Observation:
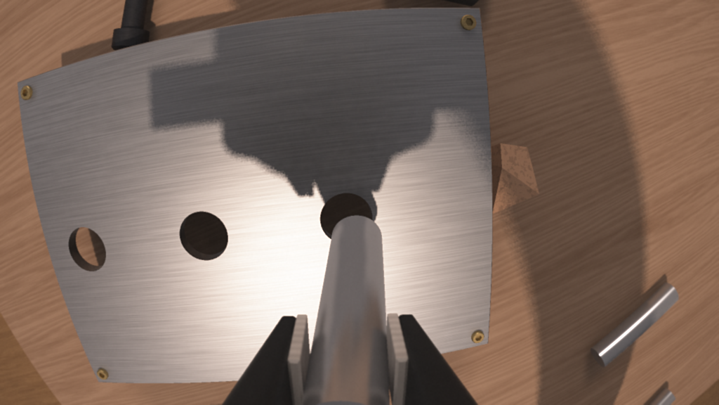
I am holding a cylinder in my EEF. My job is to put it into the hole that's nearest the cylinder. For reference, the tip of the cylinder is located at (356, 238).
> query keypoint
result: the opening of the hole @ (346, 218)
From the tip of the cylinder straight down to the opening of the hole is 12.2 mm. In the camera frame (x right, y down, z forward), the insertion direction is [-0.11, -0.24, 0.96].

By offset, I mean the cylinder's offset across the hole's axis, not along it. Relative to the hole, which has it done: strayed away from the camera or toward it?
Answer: away

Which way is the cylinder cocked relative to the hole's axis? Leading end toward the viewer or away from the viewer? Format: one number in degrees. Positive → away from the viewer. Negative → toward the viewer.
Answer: -7

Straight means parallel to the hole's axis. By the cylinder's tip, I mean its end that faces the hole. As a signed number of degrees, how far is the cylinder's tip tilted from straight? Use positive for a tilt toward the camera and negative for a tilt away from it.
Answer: +7°

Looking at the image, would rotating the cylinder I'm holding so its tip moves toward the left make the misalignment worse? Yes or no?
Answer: No

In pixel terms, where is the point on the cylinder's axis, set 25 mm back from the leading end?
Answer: (353, 285)

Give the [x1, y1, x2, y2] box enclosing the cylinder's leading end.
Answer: [331, 215, 381, 259]

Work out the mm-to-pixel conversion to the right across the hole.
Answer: 3.0

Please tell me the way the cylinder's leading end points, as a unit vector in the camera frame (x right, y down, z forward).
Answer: [0.04, -0.40, 0.92]

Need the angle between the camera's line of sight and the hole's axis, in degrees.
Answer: 17°

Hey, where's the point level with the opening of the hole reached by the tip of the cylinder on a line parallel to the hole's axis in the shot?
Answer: (352, 226)
